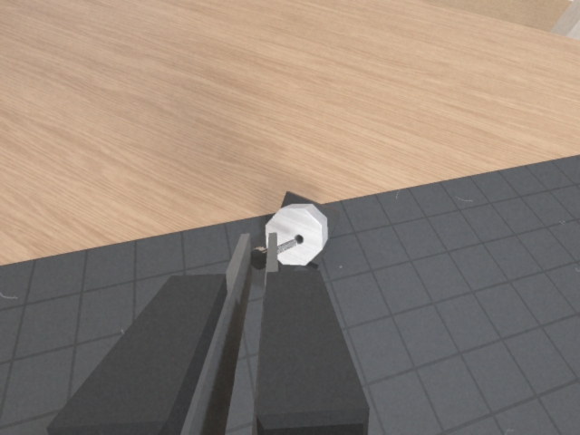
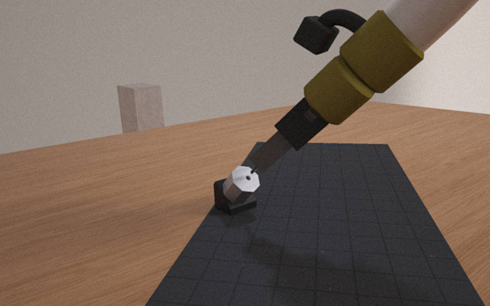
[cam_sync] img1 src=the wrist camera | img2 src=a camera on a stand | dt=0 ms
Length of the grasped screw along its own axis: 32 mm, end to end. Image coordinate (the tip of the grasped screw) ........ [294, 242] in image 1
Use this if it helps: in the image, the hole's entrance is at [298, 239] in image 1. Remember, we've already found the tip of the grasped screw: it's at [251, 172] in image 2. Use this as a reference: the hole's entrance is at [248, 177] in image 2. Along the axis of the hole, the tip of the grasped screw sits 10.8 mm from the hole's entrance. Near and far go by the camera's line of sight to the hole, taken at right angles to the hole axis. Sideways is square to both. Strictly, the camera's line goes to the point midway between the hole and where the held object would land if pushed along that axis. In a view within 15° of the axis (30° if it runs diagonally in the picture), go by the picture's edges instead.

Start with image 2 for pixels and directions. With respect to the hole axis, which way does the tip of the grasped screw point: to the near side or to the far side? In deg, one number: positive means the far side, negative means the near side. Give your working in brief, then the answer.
If it were straight, the grasped screw would be seen about 42° from end-on
It's seen about 25° from end-on
Its back end leans 42 - 25 = 17° to the near side, so its tip points to the far side
So: 17
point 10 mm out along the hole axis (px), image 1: [294, 243]
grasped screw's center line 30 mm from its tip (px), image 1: [260, 257]
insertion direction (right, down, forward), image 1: [0.24, -0.14, 0.96]
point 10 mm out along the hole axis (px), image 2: [252, 173]
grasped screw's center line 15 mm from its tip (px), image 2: [255, 167]
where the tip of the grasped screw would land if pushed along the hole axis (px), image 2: [247, 177]
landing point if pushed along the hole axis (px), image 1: [298, 238]
